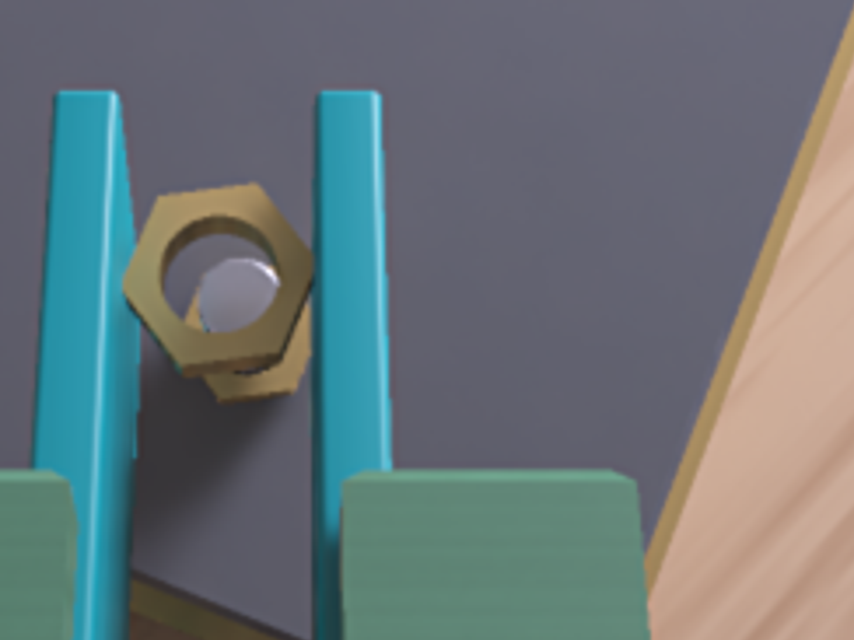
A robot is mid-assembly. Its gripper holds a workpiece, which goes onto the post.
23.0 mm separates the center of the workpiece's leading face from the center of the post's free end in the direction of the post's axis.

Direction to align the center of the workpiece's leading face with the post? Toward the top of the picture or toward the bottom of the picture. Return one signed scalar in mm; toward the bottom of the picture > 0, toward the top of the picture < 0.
-2.5

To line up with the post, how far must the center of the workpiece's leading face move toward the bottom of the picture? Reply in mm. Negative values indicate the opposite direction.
-2.5

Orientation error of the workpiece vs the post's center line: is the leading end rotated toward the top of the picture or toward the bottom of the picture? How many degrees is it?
3° down
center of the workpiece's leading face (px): x=221, y=290
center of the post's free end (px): x=239, y=300
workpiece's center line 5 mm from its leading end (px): x=218, y=274
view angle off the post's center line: 8°
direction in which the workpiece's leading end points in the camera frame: [0.00, 0.21, 0.98]
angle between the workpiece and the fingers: 71°
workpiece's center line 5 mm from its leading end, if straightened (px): x=217, y=278
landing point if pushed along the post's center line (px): x=235, y=336
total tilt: 3°
